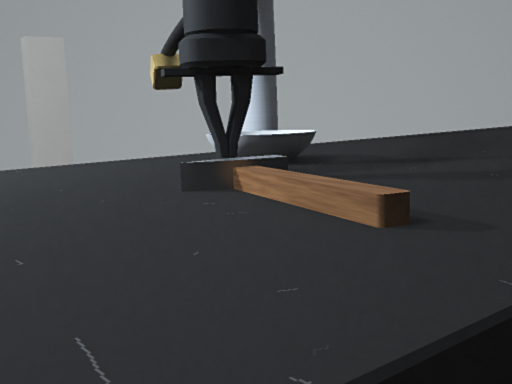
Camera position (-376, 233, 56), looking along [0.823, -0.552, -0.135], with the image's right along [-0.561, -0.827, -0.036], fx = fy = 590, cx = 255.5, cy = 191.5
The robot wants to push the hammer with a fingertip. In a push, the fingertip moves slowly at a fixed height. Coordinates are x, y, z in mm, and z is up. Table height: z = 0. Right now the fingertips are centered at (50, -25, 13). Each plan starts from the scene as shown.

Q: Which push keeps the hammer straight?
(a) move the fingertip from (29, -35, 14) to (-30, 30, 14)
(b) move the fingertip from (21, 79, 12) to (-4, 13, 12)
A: (b)

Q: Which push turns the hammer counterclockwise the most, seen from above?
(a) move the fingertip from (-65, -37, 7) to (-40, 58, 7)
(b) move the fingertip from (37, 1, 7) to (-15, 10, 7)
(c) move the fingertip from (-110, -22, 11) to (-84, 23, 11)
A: (b)
